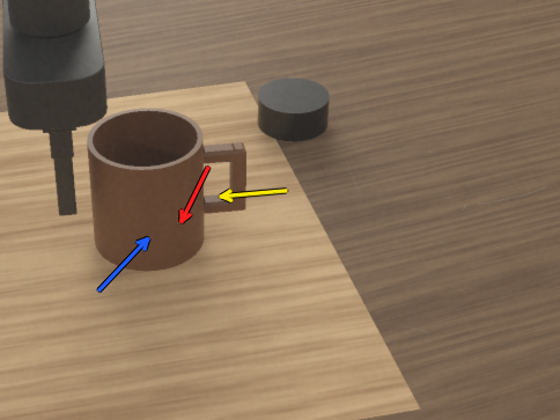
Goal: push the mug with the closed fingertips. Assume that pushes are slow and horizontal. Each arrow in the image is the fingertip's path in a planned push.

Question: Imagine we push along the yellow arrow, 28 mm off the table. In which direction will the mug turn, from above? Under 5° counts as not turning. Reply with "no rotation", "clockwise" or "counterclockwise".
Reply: no rotation
